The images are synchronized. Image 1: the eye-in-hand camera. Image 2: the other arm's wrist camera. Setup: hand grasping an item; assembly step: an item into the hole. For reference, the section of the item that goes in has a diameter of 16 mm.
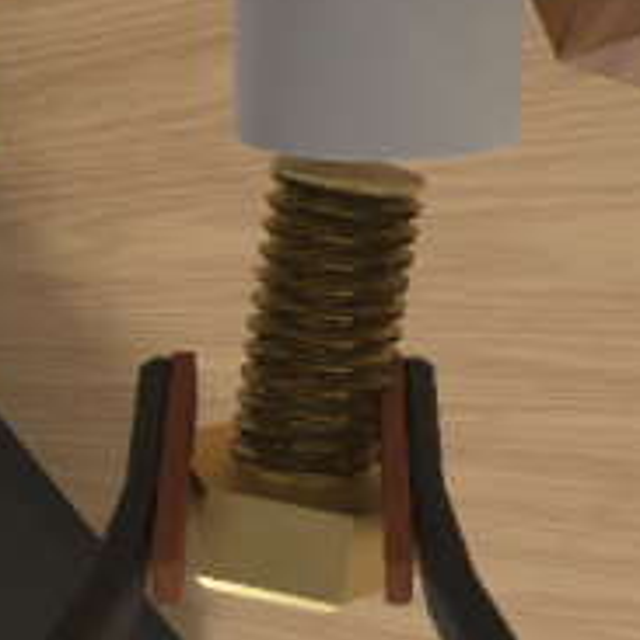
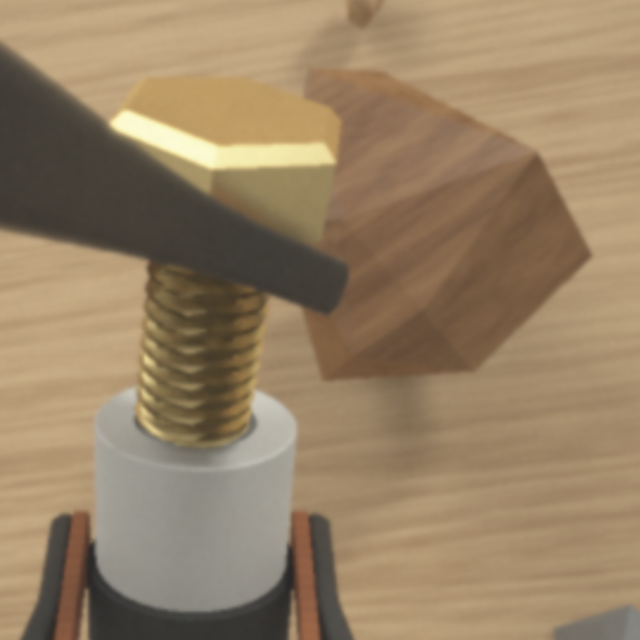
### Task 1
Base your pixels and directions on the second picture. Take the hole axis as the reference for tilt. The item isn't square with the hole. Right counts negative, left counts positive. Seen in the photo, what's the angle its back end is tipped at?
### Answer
-4.6°

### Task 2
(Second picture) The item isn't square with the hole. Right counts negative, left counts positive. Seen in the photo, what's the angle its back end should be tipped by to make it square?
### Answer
4.6°

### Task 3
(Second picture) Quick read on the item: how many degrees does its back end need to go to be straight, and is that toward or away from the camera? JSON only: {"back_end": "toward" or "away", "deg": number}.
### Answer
{"back_end": "away", "deg": 7.5}

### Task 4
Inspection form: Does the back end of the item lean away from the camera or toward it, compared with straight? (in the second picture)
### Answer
The back end leans 7.5° toward the camera.

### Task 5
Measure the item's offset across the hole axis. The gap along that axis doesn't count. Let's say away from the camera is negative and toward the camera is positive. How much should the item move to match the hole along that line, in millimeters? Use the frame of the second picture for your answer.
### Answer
-4.2 mm

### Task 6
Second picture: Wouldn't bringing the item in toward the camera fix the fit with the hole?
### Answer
No
